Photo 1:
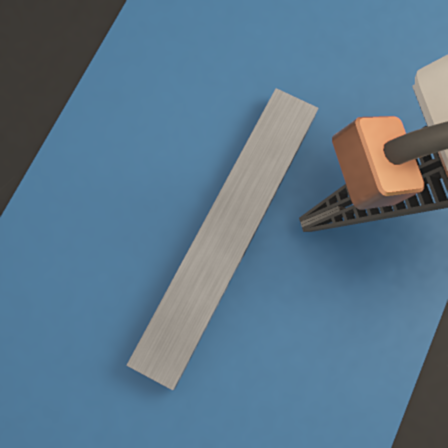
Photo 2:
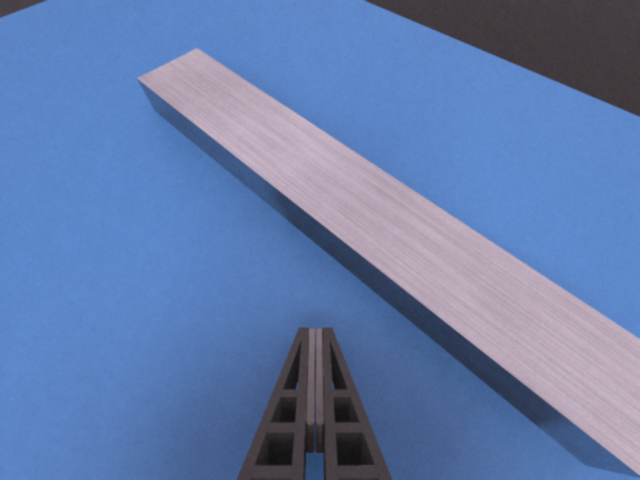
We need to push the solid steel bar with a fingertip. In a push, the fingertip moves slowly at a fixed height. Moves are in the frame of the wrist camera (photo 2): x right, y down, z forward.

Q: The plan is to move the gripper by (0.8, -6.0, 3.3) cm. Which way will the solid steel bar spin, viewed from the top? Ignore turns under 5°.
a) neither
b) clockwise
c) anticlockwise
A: a
